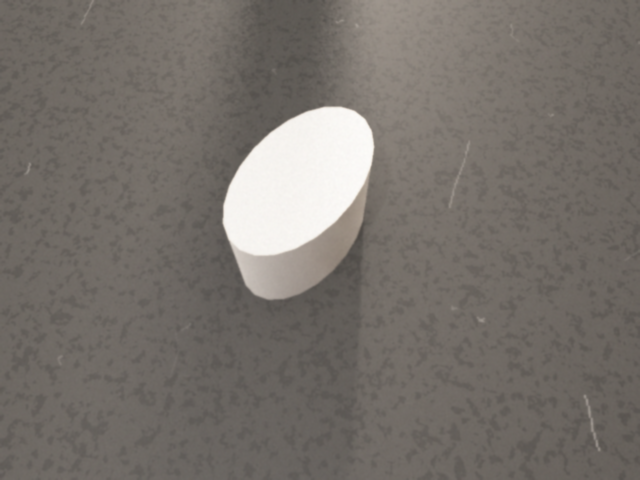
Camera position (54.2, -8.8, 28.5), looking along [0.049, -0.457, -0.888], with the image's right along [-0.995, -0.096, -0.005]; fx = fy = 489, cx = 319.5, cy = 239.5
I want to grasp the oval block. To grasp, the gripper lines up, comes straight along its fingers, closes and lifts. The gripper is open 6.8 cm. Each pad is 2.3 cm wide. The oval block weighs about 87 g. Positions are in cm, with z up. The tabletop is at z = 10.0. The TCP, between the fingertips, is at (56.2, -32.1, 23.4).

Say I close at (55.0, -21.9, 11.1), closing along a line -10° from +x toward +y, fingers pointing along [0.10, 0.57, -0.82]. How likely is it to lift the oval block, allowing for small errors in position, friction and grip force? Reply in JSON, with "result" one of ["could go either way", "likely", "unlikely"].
{"result": "could go either way"}
